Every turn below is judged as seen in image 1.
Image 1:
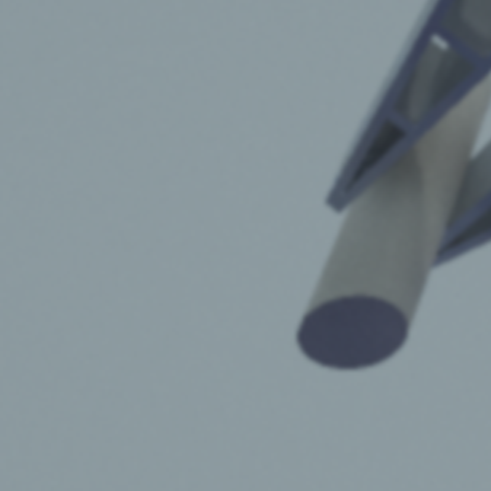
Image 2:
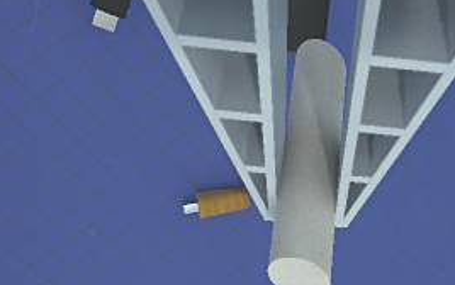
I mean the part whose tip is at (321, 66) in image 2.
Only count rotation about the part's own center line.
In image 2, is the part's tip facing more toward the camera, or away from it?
away

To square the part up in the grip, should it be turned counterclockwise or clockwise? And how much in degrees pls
18.1° counterclockwise
